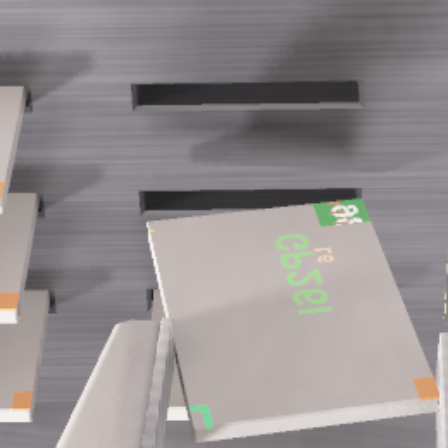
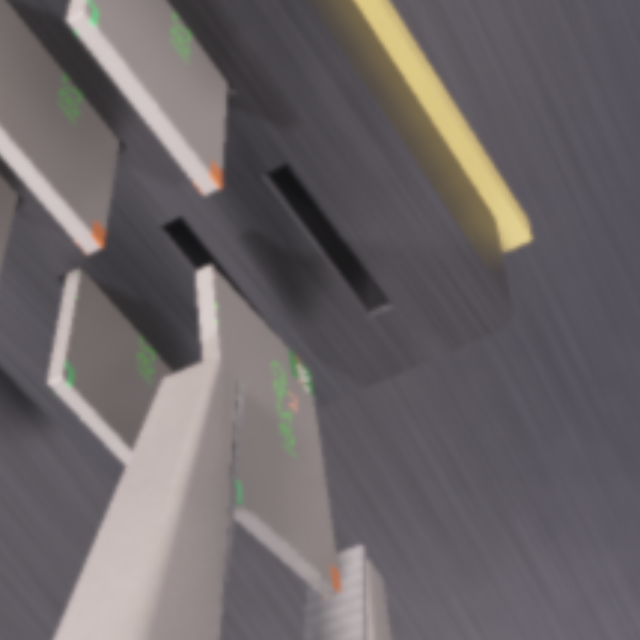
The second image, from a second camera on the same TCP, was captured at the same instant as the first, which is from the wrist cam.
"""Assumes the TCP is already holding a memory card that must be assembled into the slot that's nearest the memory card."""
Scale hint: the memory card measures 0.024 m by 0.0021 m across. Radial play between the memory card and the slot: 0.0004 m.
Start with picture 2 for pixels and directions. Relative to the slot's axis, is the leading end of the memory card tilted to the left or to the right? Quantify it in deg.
6° left
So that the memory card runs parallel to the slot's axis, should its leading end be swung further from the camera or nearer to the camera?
Further
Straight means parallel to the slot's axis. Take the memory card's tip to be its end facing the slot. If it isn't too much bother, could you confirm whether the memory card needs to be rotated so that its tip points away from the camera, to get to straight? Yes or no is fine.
Yes
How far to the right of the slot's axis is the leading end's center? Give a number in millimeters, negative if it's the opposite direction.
3.7
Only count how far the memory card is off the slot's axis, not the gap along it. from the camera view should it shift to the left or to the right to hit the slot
to the left
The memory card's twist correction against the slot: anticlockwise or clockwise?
The twist correction is anticlockwise.
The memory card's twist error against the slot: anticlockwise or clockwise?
The twist error is clockwise.
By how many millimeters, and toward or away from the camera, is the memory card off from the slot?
1.7 mm toward the camera.
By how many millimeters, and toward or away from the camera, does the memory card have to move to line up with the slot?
1.7 mm away from the camera.
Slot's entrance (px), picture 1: (250, 202)
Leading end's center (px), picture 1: (255, 216)
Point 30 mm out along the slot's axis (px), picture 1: (249, 385)
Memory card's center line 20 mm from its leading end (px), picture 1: (292, 336)
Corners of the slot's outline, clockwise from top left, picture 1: (143, 194), (357, 191), (357, 210), (144, 213)
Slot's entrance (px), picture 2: (225, 292)
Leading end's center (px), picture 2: (255, 322)
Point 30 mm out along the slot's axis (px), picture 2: (217, 464)
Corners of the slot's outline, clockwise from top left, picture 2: (161, 229), (180, 219), (286, 351), (268, 359)
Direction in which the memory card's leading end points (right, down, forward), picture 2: [-0.07, -0.74, 0.67]
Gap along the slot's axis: 7.7 mm
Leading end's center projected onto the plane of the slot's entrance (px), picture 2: (256, 282)
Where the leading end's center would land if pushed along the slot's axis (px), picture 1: (255, 174)
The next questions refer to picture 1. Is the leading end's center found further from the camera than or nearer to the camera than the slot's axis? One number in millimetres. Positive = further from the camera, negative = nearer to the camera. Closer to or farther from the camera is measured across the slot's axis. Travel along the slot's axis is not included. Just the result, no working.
-4.1
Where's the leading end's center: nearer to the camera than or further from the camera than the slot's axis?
Nearer
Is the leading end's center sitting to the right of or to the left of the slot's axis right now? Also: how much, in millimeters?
0.5 mm right
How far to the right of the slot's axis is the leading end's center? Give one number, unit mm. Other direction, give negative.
0.5
